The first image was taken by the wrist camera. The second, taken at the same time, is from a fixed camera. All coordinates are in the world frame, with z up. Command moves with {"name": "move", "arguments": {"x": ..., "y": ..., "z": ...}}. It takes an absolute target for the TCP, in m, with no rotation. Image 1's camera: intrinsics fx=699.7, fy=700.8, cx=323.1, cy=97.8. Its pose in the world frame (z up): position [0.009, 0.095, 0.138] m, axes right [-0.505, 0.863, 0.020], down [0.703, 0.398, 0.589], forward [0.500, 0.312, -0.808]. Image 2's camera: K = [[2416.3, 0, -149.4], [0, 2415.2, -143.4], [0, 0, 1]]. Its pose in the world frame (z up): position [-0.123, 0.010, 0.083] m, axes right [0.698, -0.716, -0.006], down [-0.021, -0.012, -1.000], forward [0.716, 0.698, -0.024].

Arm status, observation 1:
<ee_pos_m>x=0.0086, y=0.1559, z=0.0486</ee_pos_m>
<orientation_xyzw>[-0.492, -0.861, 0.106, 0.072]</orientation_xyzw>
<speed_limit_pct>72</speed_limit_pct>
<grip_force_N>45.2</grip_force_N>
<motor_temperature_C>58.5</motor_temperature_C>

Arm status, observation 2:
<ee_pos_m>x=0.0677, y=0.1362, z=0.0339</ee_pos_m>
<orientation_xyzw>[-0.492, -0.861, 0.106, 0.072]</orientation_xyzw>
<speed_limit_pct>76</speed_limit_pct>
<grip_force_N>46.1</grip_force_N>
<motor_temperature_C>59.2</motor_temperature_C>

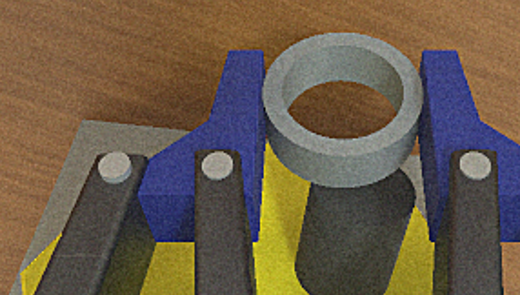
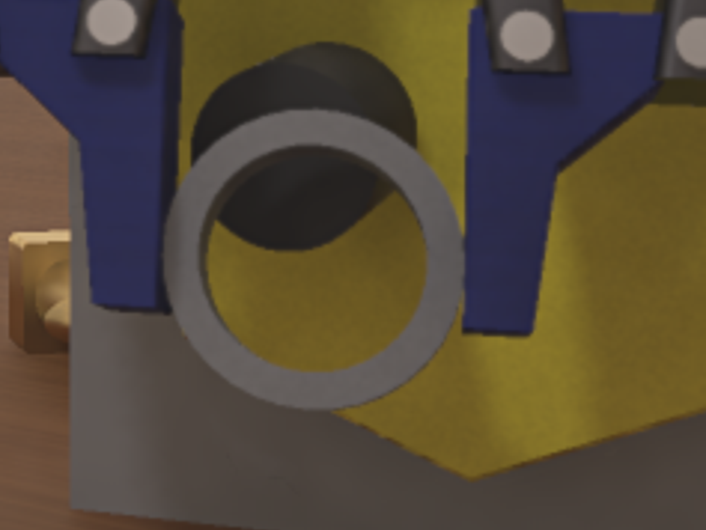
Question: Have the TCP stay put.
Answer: {"name": "move", "arguments": {"x": 0.0677, "y": 0.1362, "z": 0.0339}}
